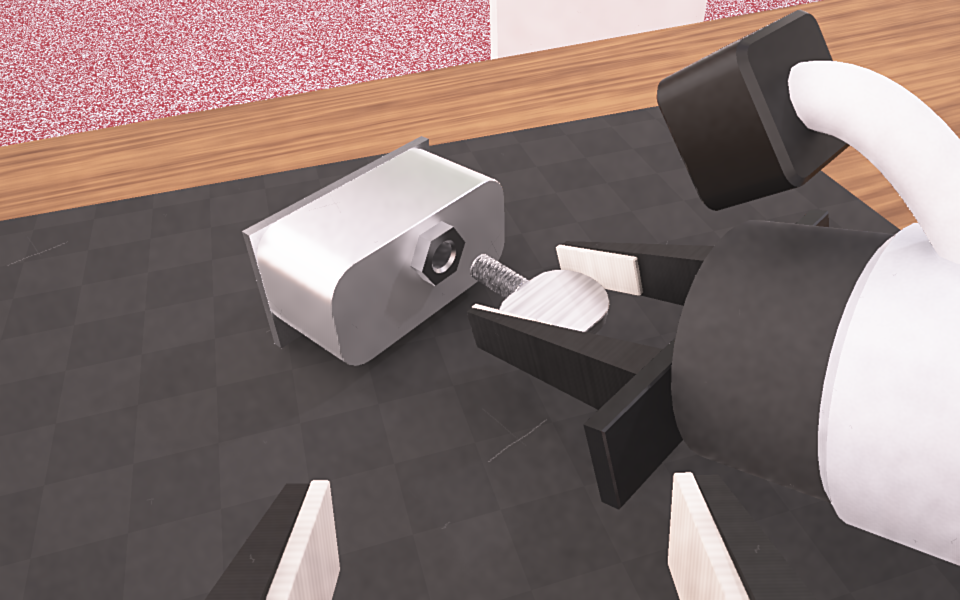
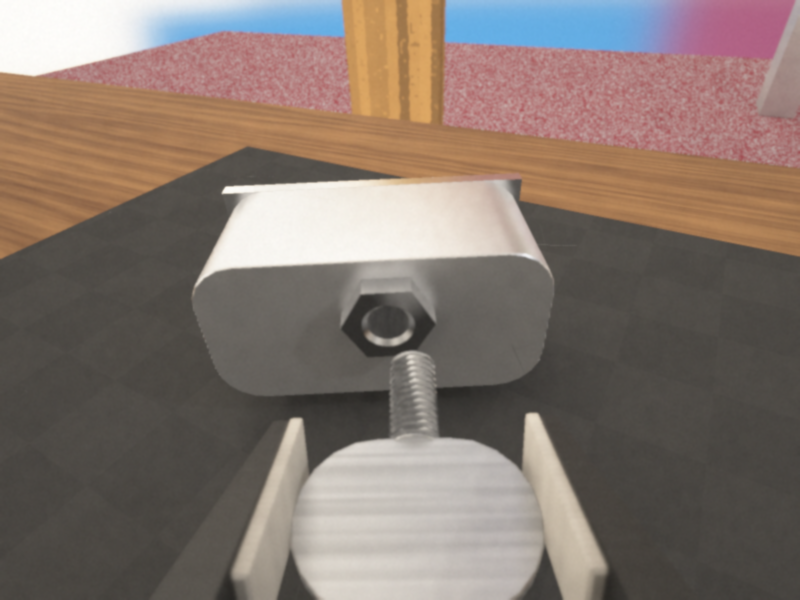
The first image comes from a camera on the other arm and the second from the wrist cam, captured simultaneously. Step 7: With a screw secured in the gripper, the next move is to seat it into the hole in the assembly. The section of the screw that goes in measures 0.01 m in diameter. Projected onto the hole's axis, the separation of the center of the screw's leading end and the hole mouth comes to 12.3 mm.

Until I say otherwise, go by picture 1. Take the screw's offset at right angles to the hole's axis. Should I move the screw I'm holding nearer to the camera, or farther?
I should move it nearer.

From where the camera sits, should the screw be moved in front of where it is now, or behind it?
in front

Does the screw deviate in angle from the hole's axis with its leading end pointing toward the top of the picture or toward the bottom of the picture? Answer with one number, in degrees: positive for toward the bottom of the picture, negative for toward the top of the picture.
-5

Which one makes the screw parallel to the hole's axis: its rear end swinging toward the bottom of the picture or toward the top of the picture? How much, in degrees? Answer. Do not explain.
5° up

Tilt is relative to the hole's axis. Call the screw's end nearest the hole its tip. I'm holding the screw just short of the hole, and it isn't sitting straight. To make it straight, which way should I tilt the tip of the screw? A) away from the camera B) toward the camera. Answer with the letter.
A

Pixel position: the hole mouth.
x=444, y=256

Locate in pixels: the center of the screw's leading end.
x=478, y=265

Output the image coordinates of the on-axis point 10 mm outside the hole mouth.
x=464, y=267

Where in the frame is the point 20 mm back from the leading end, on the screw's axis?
x=521, y=292

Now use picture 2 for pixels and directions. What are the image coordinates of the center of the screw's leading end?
x=412, y=365

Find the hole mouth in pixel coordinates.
x=388, y=326

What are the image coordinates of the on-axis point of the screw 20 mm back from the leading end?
x=414, y=446

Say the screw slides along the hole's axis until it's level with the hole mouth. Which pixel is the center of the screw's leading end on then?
x=409, y=328

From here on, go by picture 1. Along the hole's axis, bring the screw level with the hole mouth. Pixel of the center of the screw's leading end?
x=453, y=252
